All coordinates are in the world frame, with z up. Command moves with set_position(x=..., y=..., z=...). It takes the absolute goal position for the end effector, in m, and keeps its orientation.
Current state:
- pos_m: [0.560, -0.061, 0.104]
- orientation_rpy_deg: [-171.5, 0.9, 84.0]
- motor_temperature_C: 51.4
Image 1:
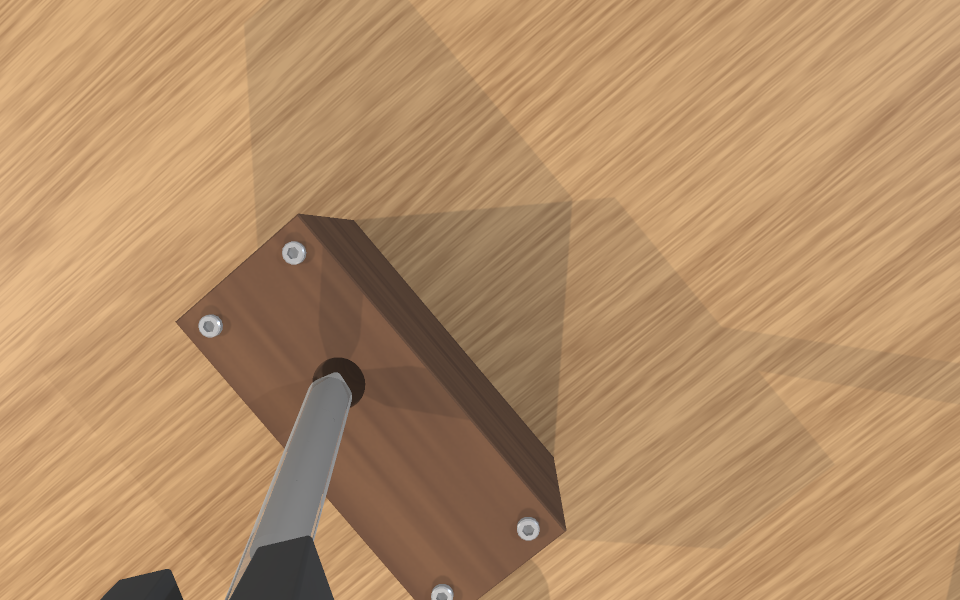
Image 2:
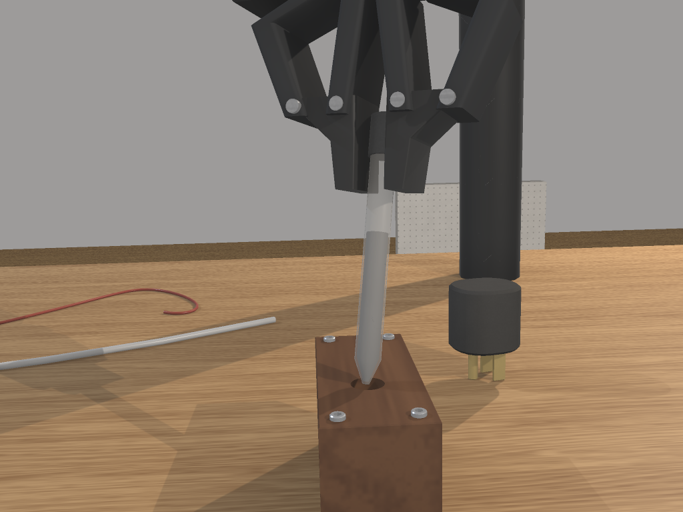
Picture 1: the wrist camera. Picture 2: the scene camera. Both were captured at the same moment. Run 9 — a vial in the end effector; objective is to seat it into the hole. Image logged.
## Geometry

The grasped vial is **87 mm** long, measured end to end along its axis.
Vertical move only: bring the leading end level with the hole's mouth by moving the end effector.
set_position(x=0.560, y=-0.061, z=0.104)

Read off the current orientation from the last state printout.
[-171.5, 0.9, 84.0]
